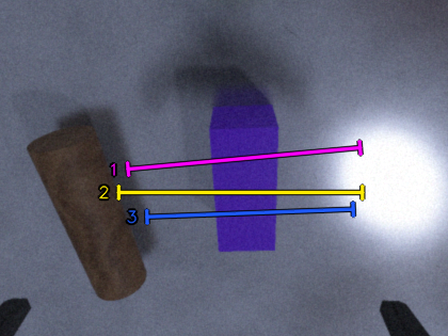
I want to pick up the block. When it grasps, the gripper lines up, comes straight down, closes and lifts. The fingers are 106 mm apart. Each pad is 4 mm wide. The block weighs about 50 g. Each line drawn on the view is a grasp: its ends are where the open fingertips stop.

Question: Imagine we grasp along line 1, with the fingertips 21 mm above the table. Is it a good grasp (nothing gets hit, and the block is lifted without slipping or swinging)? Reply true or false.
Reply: true
